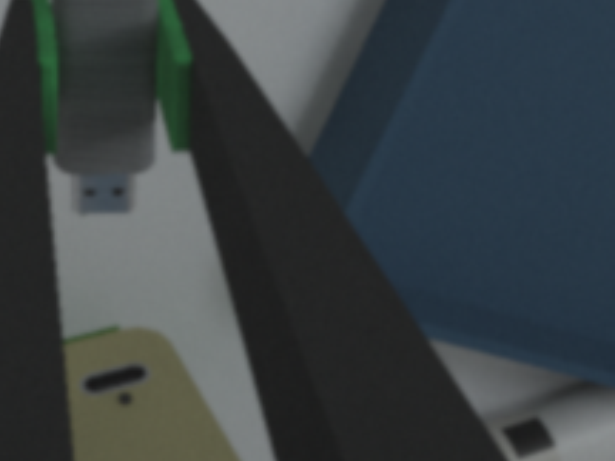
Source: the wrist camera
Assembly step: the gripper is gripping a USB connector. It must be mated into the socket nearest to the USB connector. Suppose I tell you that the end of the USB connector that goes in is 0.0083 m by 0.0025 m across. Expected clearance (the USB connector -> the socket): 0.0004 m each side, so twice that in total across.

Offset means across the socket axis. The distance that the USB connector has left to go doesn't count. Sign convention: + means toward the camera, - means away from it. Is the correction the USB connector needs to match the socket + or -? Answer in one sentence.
The correction is -.

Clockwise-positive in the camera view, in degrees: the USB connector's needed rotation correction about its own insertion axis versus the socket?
-14°

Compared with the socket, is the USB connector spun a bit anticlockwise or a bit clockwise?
clockwise

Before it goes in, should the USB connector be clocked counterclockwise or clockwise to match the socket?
counterclockwise

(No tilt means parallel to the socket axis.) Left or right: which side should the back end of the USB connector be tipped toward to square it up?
Left
